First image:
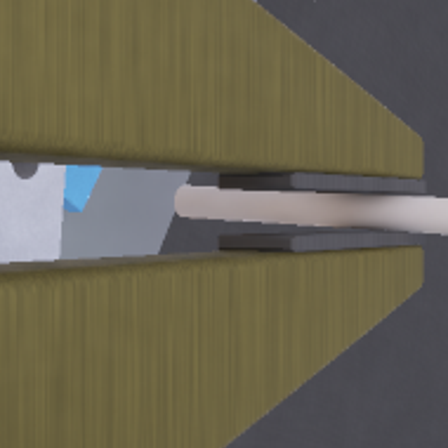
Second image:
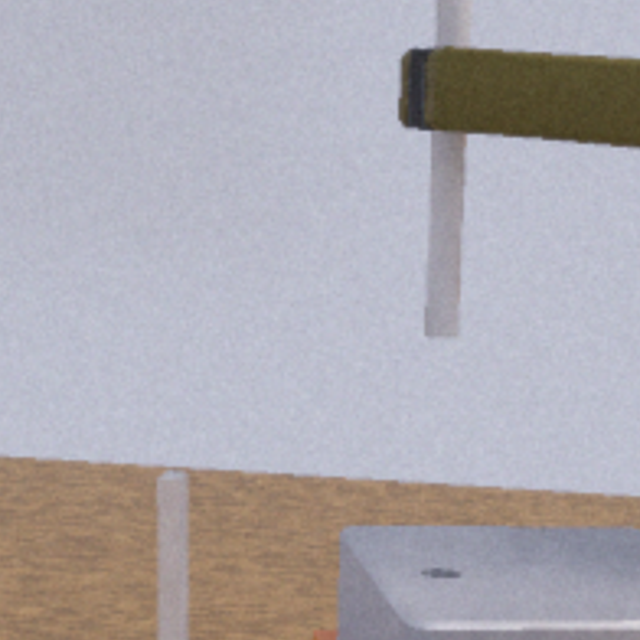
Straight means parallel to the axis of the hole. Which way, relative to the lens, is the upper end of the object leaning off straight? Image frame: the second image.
Away from the lens
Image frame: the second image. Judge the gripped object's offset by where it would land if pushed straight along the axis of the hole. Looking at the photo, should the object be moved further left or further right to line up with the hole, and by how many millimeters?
Further right, 1.6 mm
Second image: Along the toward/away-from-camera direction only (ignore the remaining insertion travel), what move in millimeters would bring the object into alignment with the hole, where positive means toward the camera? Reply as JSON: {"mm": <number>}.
{"mm": 6.2}
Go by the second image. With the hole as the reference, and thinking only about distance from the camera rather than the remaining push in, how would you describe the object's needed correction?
Closer to the camera
